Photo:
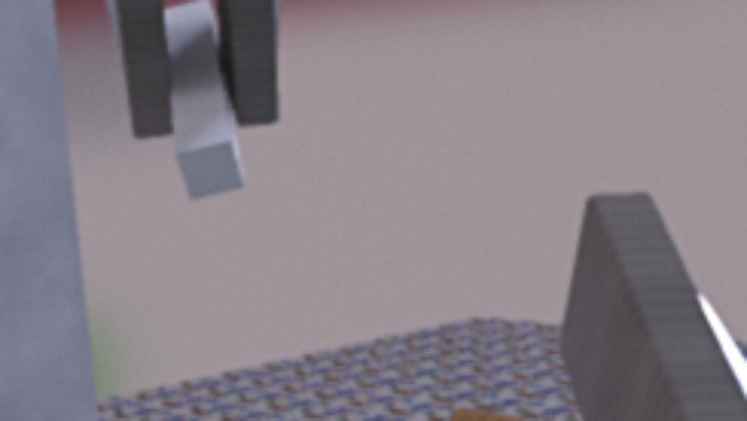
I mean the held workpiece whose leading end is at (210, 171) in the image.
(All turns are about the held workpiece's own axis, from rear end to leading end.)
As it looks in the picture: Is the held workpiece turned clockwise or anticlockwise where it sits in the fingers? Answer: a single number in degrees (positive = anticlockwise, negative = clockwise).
10
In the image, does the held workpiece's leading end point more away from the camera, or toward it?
toward
